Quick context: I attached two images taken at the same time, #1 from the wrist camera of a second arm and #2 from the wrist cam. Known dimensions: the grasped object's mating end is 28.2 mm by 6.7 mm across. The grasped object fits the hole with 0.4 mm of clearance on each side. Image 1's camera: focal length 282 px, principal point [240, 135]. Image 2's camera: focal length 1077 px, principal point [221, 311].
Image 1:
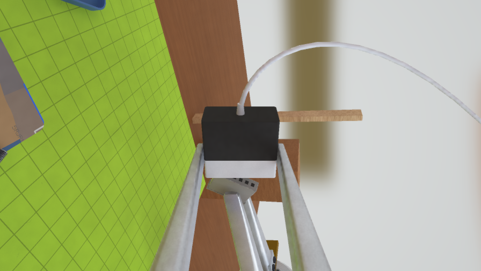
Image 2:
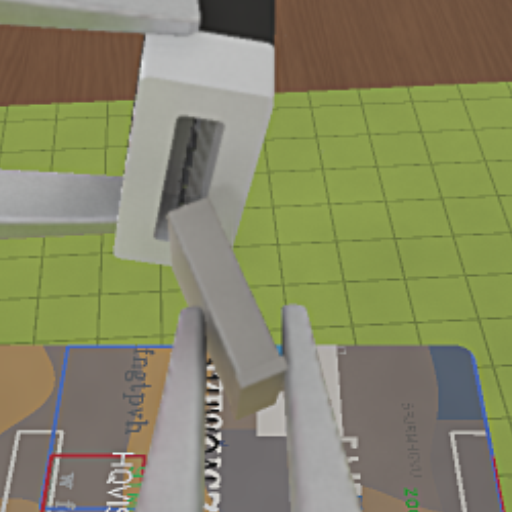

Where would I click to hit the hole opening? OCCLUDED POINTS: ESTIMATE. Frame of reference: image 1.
[240, 167]
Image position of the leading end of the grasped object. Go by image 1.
[237, 178]
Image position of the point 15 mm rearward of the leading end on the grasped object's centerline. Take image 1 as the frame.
[231, 186]
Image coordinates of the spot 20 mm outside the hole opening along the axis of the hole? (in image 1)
[240, 192]
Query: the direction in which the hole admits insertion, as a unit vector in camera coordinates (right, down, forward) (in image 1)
[0.00, -0.87, -0.49]
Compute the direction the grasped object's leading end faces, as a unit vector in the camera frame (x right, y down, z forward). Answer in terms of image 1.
[0.29, -0.48, -0.83]
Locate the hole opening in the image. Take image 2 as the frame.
[187, 184]
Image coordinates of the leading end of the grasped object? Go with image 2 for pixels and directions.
[188, 234]
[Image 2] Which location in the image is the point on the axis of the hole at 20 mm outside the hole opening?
[178, 280]
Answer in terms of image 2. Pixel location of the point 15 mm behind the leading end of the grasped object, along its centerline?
[226, 320]
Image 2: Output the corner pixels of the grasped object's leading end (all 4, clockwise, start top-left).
[166, 212], [208, 195], [207, 254], [171, 268]
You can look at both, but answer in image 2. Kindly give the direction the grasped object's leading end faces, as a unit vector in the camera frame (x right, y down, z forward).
[-0.39, -0.89, 0.22]
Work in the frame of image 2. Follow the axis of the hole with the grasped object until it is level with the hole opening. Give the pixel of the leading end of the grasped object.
[192, 192]
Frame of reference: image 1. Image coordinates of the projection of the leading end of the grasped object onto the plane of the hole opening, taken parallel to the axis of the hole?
[237, 166]
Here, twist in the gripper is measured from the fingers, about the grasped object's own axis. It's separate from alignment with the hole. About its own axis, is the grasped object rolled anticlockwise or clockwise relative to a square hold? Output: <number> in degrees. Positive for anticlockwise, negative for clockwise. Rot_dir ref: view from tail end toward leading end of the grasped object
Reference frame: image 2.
-3
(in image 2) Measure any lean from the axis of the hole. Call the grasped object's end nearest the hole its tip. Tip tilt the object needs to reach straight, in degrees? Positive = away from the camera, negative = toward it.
+22°
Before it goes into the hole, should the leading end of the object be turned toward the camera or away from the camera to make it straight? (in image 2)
away
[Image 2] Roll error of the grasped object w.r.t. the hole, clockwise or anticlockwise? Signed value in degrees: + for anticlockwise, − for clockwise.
14
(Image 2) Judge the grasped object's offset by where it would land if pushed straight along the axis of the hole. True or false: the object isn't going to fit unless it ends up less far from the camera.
True
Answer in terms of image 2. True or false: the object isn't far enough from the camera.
False
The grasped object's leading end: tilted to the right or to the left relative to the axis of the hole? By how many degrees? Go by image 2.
27° left
